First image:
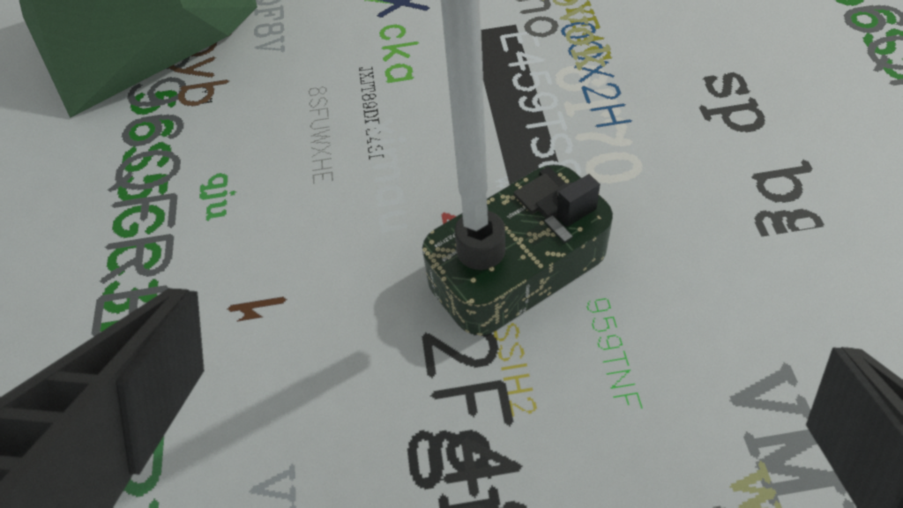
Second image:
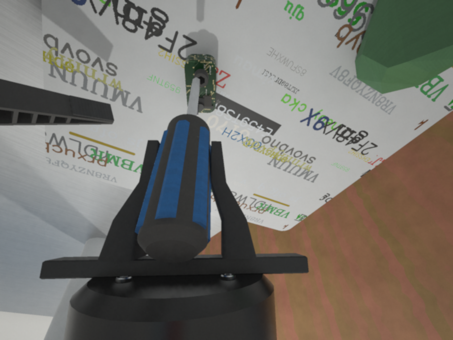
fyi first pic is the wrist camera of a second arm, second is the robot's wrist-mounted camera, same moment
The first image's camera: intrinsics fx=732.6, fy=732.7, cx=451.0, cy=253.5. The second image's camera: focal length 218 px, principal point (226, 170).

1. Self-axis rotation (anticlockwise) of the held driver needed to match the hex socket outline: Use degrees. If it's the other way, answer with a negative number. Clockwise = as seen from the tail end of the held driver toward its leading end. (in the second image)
0

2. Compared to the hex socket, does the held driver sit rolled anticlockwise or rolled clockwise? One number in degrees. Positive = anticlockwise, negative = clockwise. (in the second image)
0

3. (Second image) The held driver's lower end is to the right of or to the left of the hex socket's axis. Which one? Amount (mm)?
Left, 3.1 mm

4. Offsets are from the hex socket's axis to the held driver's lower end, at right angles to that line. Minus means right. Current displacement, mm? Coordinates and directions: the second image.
3.1 mm

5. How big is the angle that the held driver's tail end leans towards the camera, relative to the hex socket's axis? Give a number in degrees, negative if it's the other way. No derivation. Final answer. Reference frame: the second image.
0

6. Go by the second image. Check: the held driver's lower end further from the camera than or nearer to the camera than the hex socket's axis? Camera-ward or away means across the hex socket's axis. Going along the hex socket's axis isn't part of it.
Nearer

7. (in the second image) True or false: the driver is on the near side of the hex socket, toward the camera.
True
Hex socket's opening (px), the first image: (479, 228)
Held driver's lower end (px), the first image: (475, 220)
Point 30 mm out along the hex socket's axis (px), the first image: (473, 129)
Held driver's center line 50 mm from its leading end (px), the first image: (460, 12)
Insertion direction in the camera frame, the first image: [0.07, 0.56, 0.82]
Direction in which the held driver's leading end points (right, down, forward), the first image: [0.07, 0.56, 0.82]
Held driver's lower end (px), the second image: (196, 81)
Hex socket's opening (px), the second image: (200, 80)
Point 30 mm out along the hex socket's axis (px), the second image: (198, 99)
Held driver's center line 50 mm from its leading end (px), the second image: (190, 119)
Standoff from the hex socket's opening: 7.9 mm
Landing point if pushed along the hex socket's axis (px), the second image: (197, 76)
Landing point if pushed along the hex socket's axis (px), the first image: (476, 243)

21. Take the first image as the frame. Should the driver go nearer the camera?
No

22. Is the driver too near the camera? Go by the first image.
Yes
